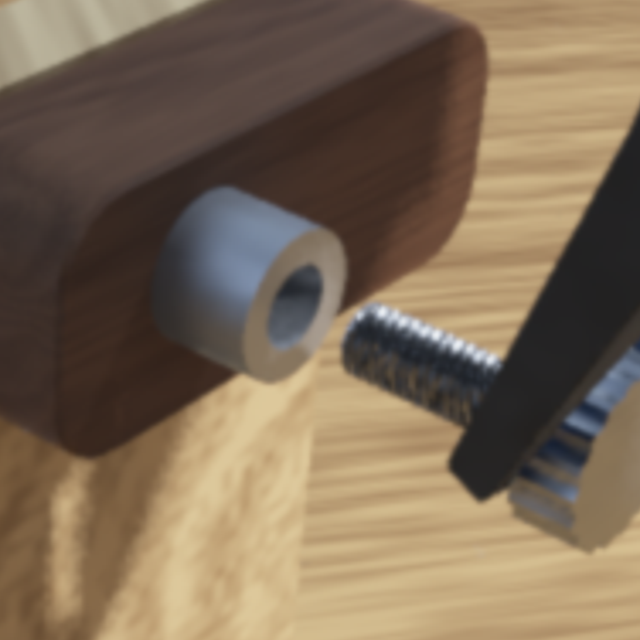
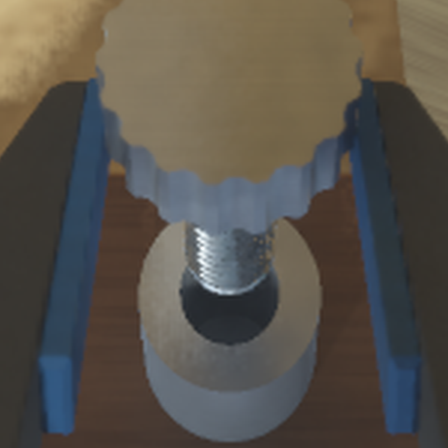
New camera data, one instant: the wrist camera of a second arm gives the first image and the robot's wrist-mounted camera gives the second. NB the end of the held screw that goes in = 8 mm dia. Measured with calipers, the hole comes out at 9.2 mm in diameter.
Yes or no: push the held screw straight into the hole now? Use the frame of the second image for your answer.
Yes. It's lined up and straight, so guide it straight in.
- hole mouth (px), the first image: (295, 307)
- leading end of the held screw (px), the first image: (361, 337)
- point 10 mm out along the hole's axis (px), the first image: (375, 344)
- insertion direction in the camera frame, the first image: [-0.80, -0.42, 0.43]
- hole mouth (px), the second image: (229, 290)
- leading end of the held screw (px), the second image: (229, 249)
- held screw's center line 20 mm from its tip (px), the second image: (229, 132)
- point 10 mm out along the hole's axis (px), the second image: (229, 240)
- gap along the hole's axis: 0.008 m
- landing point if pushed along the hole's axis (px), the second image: (229, 290)
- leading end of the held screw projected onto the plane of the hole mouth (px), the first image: (295, 307)
